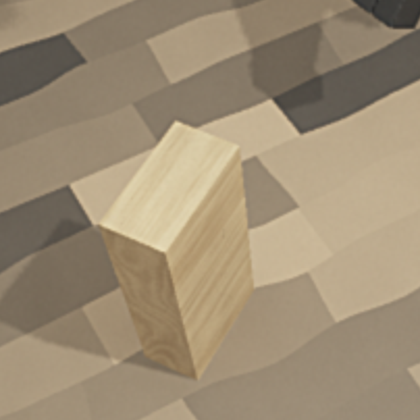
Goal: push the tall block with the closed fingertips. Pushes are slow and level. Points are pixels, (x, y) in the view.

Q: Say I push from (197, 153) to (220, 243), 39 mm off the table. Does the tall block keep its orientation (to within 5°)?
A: No.
